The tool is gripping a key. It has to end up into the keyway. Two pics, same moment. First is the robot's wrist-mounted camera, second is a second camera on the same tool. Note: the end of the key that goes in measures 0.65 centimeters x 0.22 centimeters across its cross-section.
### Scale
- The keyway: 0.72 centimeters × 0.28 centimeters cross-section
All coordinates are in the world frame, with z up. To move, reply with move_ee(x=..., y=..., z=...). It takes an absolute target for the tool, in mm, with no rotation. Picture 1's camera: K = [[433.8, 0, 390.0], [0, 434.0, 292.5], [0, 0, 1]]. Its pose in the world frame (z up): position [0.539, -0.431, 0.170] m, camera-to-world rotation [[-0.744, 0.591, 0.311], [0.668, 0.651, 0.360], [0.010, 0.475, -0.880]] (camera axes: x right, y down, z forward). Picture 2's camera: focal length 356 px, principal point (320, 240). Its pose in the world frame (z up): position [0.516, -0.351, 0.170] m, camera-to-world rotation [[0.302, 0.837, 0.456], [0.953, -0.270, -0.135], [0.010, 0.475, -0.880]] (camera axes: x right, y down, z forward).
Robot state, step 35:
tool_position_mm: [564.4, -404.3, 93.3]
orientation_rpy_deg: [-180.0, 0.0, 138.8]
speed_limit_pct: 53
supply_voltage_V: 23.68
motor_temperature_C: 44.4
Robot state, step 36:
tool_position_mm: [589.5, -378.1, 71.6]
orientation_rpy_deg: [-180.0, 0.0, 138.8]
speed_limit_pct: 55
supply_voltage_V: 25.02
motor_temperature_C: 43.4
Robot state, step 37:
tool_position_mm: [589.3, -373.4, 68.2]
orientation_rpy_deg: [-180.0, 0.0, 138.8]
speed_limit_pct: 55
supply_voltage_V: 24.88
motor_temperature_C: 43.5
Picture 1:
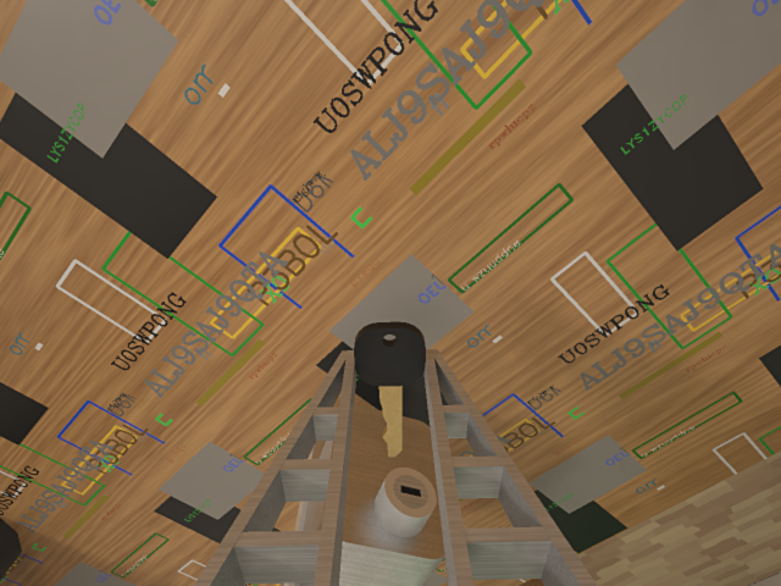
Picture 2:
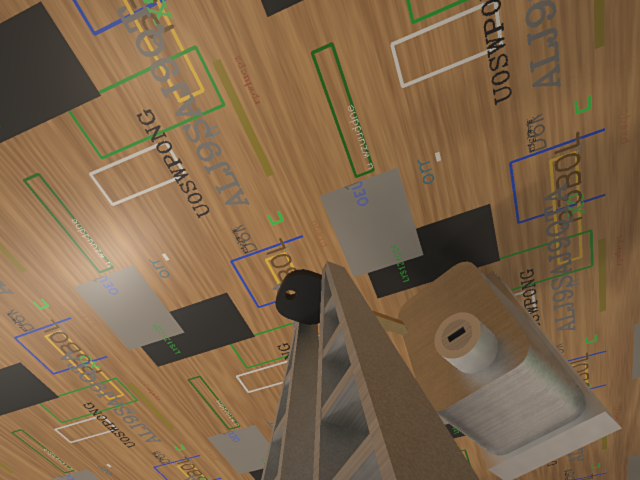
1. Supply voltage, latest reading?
24.88 V
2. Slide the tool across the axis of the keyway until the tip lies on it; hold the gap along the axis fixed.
move_ee(x=583.6, y=-363.0, z=68.5)
